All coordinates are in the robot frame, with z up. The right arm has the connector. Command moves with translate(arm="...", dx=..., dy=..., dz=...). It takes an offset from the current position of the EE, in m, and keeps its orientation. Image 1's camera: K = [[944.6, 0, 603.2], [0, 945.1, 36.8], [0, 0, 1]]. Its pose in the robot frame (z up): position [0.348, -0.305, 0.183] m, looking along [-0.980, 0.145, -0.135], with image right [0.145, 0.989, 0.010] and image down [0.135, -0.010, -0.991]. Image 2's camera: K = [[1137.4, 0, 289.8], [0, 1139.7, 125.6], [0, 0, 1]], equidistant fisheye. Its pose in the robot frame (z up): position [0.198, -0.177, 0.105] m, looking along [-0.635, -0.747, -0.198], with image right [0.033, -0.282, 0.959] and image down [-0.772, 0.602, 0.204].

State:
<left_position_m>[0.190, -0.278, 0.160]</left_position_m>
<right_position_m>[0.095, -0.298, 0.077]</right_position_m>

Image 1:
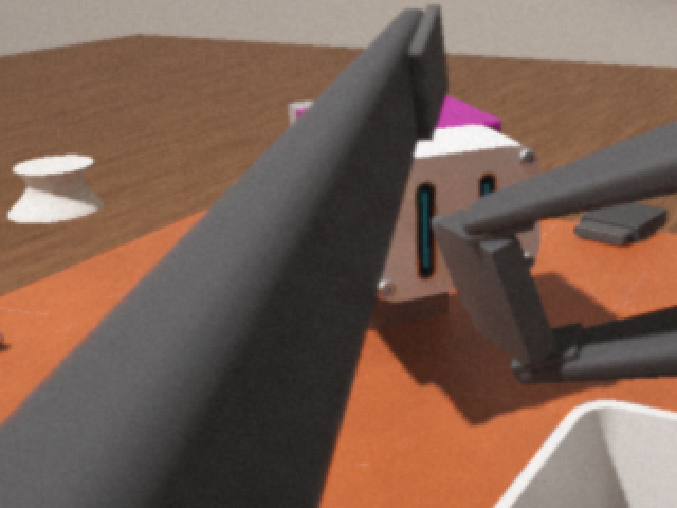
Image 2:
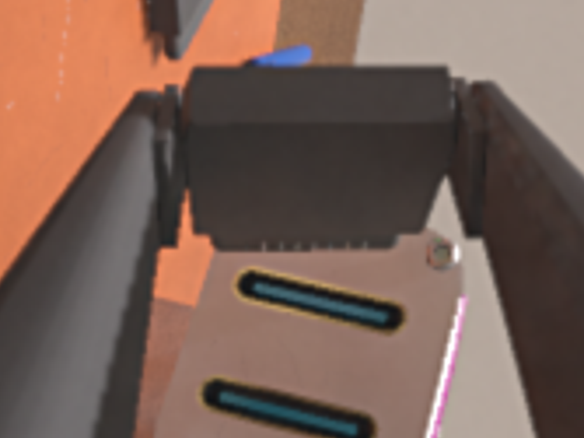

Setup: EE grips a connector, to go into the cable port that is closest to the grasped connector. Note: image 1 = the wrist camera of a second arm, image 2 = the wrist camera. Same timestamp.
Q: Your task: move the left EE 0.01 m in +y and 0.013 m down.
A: translate(arm="left", dx=0.000, dy=0.010, dz=-0.013)
